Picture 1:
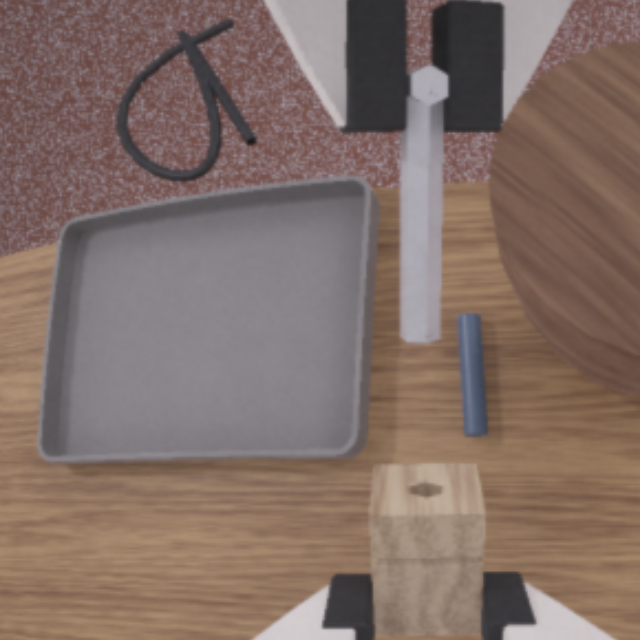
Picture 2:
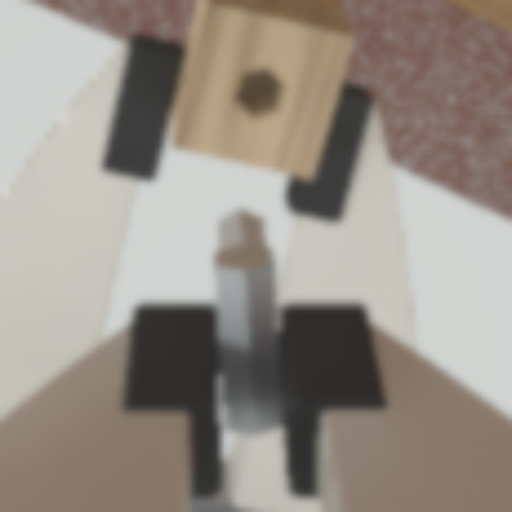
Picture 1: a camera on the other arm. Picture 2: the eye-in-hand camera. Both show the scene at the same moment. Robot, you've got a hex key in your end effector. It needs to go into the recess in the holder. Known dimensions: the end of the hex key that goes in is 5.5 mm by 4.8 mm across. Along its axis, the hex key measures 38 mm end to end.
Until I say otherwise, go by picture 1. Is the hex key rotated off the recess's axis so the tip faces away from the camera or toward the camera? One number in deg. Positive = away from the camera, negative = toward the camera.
0
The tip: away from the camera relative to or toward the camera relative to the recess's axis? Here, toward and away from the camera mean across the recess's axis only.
toward
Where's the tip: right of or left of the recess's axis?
left
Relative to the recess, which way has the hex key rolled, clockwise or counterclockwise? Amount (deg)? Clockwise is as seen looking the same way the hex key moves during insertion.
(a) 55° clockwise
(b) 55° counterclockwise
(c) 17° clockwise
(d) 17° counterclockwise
d
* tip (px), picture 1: (420, 340)
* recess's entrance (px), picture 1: (426, 487)
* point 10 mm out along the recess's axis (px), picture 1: (426, 430)
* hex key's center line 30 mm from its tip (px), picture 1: (422, 122)
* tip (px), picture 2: (241, 230)
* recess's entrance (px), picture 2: (261, 92)
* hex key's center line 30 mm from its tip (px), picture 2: (250, 364)
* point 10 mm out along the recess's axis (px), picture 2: (263, 118)
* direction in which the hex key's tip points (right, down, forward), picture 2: [-0.04, -0.47, 0.88]
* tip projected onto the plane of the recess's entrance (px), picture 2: (237, 146)
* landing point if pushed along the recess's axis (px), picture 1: (420, 508)
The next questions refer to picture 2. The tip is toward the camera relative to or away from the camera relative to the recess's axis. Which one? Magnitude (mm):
away, 6.6 mm
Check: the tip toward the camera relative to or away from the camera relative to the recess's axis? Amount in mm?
away, 6.6 mm
